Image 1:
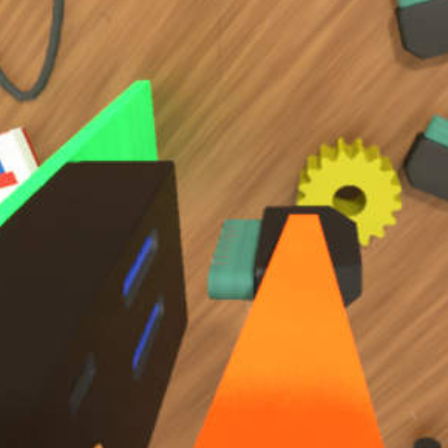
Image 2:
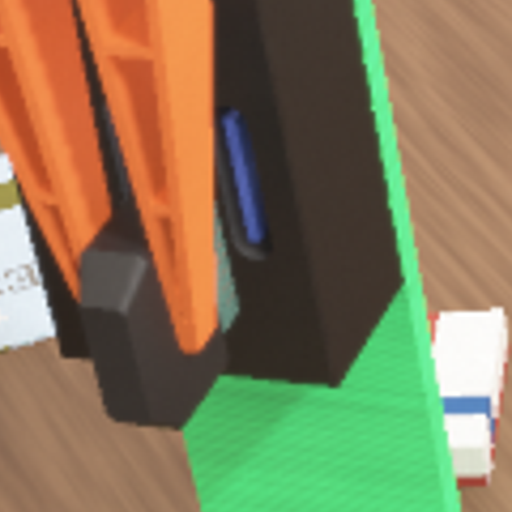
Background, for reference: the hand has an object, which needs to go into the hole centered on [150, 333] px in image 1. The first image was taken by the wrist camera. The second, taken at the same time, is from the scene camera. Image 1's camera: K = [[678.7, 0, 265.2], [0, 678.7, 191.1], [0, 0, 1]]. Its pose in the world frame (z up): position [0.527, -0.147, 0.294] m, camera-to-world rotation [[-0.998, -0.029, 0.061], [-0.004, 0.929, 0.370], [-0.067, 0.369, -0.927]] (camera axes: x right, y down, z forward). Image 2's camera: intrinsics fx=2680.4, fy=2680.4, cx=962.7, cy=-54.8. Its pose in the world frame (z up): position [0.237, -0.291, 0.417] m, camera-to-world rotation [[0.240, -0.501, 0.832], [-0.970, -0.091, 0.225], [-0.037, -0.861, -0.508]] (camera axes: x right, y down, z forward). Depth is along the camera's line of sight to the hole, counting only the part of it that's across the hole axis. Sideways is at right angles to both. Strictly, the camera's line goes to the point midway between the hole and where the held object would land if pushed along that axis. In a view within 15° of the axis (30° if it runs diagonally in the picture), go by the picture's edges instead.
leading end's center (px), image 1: (217, 256)
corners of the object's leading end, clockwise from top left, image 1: (225, 215), (226, 240), (208, 305), (206, 276)
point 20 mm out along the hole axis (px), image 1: (232, 334)
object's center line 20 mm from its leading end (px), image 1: (306, 256)
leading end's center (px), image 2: (206, 243)
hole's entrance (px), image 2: (137, 174)
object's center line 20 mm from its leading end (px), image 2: (150, 319)
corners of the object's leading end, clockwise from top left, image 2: (170, 164), (208, 167), (241, 319), (204, 315)
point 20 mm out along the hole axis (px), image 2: (81, 244)
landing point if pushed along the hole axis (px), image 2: (253, 179)
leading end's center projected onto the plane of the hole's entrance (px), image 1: (140, 256)

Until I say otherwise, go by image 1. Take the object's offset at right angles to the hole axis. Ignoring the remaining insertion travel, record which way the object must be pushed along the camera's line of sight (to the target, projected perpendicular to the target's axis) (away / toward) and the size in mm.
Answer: Away, 11.9 mm

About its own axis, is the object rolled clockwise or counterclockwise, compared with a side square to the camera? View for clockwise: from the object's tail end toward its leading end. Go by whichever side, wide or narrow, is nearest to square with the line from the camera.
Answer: counterclockwise

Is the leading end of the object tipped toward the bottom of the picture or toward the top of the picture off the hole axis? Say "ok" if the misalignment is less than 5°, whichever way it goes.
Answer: ok

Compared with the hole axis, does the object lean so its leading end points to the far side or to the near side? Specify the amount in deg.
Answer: 0°
